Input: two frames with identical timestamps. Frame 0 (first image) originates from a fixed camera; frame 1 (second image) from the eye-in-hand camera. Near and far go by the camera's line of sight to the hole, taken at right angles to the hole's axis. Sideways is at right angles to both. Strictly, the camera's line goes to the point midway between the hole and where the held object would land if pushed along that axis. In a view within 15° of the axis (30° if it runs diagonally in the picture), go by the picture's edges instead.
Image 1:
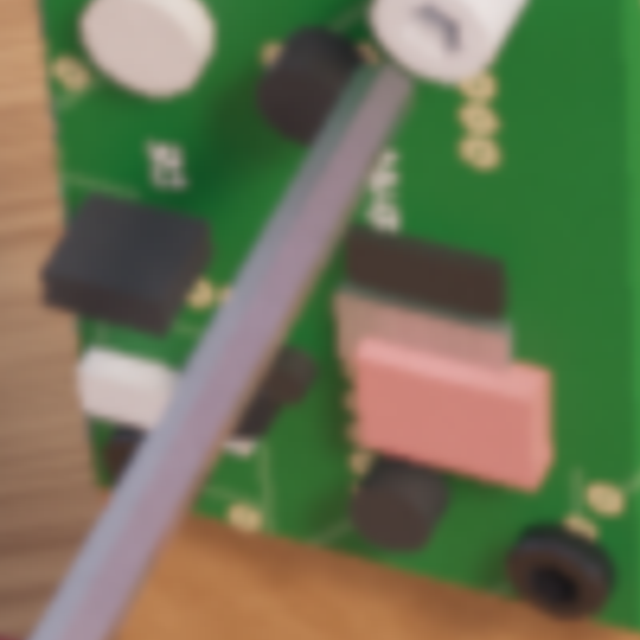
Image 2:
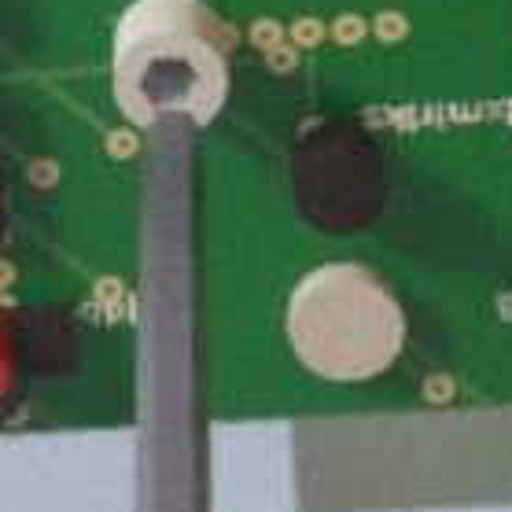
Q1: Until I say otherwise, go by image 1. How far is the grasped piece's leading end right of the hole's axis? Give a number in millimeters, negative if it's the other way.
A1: -0.6
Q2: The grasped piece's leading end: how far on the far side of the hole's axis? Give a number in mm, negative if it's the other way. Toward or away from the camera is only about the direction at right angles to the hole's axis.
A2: 0.5
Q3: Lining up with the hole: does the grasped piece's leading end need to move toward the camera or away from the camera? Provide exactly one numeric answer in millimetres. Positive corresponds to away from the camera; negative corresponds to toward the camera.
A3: -0.5
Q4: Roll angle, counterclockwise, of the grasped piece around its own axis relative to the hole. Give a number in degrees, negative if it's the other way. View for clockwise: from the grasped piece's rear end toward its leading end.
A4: -4
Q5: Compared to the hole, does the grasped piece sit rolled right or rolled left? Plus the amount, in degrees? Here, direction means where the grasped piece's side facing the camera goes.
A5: right, 4°
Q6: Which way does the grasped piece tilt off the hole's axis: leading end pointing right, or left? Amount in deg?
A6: left, 1°
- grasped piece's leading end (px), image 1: (387, 83)
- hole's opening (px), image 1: (432, 30)
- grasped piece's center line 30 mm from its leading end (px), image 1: (158, 489)
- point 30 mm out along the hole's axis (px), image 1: (198, 419)
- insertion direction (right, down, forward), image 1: [0.37, -0.59, 0.71]
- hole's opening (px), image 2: (169, 83)
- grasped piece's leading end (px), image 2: (173, 132)
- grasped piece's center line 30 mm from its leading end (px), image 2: (173, 449)
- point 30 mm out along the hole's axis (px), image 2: (161, 389)
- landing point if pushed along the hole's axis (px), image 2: (174, 94)
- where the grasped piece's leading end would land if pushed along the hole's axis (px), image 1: (419, 30)
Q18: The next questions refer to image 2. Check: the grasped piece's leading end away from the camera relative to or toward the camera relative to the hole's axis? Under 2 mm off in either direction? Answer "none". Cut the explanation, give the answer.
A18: none
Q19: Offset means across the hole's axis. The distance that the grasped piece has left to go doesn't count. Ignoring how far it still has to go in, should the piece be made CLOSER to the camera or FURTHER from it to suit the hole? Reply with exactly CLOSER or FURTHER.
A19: CLOSER
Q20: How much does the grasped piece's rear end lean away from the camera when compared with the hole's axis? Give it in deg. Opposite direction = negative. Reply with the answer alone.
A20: -1
